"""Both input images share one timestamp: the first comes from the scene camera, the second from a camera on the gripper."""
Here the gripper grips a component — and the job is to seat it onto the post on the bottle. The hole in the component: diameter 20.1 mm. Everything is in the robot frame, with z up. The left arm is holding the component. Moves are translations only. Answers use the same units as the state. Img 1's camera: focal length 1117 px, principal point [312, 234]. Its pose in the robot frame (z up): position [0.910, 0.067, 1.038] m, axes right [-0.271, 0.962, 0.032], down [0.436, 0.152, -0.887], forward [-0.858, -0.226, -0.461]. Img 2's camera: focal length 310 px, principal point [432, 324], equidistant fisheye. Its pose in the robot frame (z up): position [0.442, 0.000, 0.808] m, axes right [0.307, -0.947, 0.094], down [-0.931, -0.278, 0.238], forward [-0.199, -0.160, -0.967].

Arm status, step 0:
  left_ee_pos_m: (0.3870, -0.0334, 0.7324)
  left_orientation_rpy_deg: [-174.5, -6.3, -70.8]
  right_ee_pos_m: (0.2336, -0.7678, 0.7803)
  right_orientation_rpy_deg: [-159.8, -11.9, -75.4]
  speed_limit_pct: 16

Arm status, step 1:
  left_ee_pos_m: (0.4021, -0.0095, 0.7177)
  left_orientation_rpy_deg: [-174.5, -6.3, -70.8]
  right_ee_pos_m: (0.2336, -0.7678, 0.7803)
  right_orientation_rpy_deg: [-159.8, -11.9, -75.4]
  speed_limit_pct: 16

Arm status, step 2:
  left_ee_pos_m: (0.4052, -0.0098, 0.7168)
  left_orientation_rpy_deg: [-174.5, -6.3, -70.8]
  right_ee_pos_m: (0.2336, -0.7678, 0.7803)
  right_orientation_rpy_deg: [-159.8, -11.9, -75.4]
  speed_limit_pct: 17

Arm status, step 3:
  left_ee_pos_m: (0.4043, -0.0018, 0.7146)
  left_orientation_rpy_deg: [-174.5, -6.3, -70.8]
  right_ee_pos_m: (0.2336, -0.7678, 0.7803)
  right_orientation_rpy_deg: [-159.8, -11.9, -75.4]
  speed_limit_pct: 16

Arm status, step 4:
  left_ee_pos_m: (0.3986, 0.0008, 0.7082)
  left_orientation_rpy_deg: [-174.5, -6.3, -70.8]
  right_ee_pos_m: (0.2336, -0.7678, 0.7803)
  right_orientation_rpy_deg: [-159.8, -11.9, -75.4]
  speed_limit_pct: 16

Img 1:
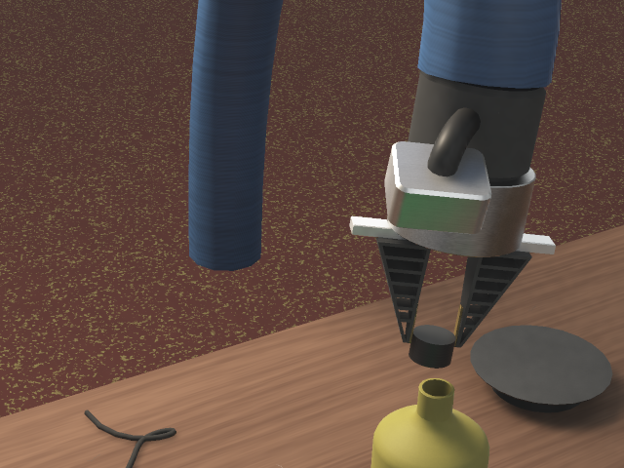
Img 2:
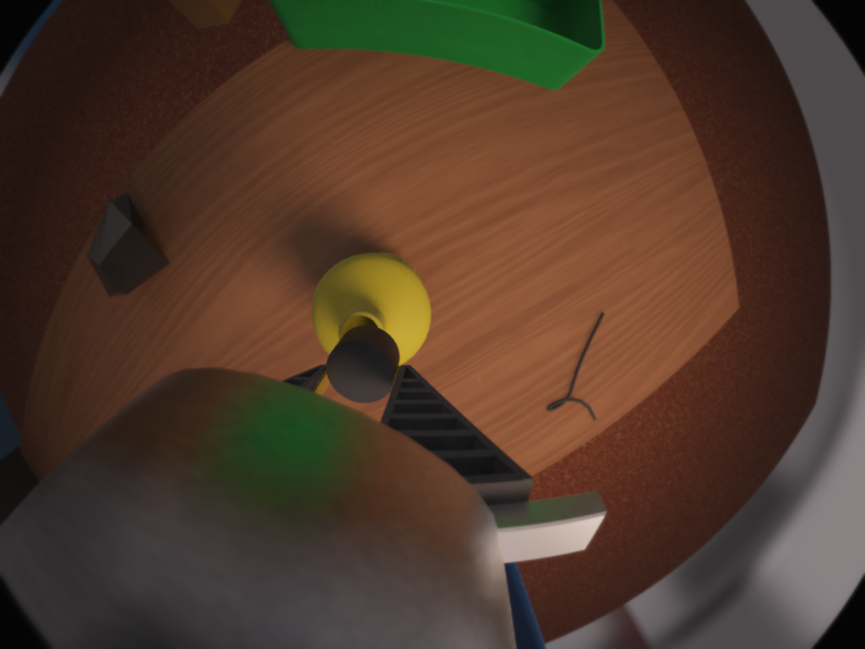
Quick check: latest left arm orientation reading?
[-174.5, -6.3, -70.8]
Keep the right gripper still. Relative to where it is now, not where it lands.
(0.0000, 0.0000, 0.0000)
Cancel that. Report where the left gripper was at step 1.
(0.4021, -0.0095, 0.7177)
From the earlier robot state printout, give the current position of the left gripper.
(0.3986, 0.0008, 0.7082)
